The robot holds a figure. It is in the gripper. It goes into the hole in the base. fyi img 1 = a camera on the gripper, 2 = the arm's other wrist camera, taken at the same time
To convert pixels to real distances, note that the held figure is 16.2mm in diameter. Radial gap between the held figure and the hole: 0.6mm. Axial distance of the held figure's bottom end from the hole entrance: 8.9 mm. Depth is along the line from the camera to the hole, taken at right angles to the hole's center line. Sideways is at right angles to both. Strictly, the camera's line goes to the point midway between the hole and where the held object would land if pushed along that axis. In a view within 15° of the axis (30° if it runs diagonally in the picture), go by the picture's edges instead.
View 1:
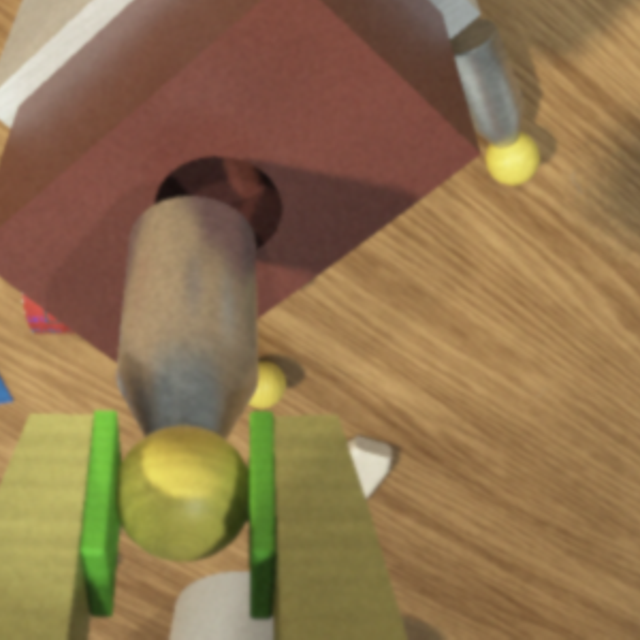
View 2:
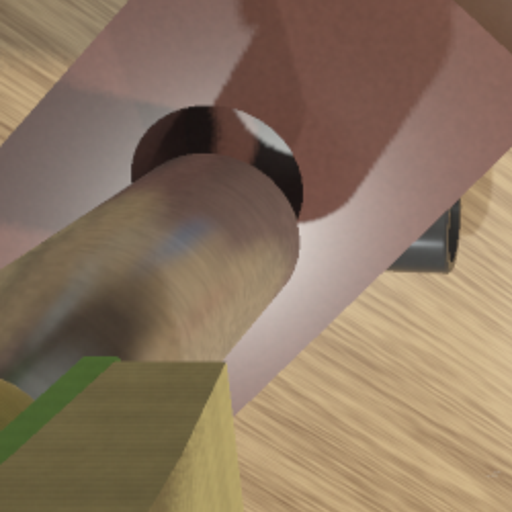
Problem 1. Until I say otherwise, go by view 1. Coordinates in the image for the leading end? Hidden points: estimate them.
(192, 242)
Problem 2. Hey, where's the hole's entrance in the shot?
(218, 209)
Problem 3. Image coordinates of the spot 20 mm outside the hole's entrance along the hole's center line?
(212, 306)
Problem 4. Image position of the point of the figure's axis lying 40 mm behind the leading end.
(183, 494)
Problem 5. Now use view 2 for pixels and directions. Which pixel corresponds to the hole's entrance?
(217, 185)
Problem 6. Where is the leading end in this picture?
(215, 233)
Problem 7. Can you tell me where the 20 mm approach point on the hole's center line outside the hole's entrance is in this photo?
(126, 279)
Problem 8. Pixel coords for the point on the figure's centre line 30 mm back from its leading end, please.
(24, 404)
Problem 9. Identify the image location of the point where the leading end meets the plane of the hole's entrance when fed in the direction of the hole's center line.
(248, 195)
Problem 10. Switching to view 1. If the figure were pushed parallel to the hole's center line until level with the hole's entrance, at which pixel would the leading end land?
(195, 201)
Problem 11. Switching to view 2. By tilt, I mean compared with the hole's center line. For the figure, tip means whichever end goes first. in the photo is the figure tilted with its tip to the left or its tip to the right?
right
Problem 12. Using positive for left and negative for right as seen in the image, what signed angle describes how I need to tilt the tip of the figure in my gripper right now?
4°
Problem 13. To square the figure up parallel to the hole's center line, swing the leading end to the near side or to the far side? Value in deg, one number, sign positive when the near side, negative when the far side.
2
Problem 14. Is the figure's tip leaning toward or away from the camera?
It's leaning away from the camera.
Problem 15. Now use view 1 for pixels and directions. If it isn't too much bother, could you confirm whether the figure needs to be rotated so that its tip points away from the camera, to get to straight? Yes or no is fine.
Yes
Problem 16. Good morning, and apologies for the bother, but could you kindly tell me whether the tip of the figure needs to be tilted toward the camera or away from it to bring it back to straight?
Away
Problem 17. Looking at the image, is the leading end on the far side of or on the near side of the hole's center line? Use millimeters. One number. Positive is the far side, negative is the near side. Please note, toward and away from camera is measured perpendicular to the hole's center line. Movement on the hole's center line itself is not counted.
-1.0
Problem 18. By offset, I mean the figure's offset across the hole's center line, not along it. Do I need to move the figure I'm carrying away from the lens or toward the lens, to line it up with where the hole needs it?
I need to move it away from the lens.
